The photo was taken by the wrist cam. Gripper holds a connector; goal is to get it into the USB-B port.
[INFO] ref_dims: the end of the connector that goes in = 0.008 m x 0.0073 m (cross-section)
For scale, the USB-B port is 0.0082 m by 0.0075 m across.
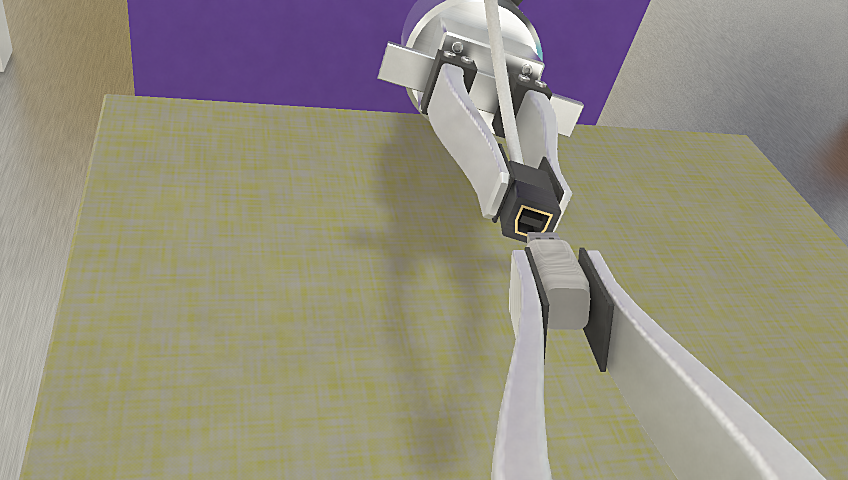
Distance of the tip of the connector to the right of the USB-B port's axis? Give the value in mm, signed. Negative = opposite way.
1.1
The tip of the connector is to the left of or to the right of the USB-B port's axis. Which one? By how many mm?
right, 1.1 mm
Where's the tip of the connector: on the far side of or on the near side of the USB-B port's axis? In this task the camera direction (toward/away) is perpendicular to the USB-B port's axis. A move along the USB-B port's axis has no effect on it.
far side
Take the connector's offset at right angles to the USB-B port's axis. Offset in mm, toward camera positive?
-0.7 mm
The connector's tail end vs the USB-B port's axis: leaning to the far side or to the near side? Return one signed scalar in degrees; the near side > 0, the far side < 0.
9
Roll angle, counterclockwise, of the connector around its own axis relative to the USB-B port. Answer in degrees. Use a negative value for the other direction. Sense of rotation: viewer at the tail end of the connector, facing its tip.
18
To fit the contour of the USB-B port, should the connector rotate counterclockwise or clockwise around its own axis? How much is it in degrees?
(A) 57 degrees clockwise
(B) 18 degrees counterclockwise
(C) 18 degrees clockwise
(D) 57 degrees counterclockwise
C
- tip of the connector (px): (541,244)
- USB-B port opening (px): (531,222)
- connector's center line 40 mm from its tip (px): (564,303)
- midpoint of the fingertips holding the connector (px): (551,276)
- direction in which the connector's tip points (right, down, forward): [0.04, -0.31, 0.95]
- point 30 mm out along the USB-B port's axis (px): (544,275)
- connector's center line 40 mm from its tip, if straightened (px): (563,328)
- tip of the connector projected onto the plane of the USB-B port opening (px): (535,224)
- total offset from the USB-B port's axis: 1.3 mm
